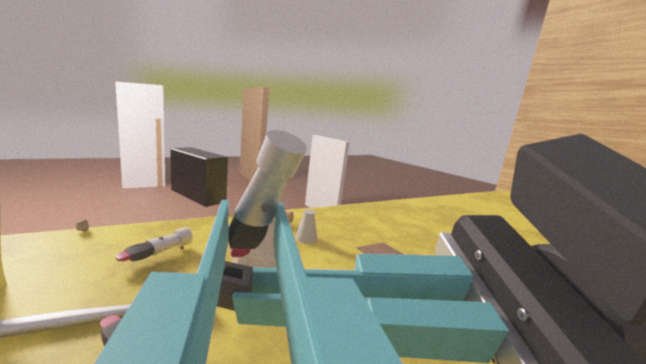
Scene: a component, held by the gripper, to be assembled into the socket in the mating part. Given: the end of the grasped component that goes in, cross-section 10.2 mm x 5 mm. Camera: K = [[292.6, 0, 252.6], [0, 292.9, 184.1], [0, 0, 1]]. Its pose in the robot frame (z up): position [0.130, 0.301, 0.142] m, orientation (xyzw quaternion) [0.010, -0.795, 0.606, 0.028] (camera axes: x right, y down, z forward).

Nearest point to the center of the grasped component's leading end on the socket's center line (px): [233, 261]
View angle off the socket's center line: 41 degrees
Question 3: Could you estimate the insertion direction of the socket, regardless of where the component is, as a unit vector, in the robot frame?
[-0.02, -0.30, -0.95]
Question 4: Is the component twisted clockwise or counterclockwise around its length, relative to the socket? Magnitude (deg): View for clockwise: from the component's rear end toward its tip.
Counterclockwise, 29 degrees
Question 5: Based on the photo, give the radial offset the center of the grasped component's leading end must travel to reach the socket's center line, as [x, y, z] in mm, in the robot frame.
[1.3, 4.1, -1.3]
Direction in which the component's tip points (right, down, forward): [-0.31, 0.77, 0.56]
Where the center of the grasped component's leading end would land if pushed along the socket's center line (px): [236, 266]
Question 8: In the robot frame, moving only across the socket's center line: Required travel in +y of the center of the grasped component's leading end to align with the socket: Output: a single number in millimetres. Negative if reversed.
4.1
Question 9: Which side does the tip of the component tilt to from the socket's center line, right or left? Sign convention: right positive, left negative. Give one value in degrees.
-16
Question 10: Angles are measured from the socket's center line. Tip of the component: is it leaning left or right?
Left.
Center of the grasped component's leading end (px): [236, 255]
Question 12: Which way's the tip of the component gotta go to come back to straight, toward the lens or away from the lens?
Toward
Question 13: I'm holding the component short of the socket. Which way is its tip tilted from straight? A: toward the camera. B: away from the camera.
B
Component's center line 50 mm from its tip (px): [269, 181]
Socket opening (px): [233, 272]
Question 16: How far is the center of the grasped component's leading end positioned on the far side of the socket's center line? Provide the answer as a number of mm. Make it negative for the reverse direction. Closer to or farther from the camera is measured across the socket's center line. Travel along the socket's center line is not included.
4.2
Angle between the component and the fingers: 69 degrees
